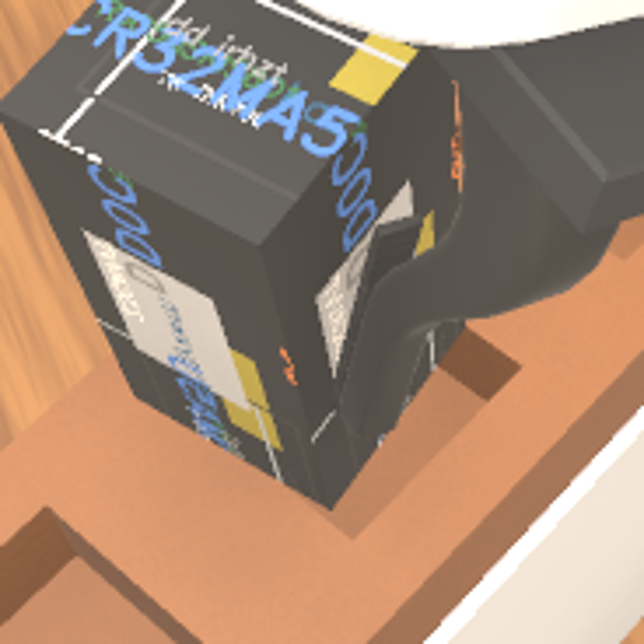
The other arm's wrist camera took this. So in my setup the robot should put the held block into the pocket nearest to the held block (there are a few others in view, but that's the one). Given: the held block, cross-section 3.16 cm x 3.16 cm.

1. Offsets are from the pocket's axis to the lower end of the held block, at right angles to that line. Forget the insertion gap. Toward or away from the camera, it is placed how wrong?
Too much toward the camera
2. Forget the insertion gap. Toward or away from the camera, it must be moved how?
Away from the camera
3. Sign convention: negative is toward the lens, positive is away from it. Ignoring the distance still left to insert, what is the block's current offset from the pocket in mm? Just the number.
-1.9
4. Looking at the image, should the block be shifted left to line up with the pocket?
No
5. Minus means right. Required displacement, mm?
-5.5 mm
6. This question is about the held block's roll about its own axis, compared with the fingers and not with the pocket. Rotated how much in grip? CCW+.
+26°
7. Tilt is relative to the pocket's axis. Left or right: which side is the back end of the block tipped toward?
Left
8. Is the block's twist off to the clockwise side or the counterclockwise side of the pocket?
counterclockwise
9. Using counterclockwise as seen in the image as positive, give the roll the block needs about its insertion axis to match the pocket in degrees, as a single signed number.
-8
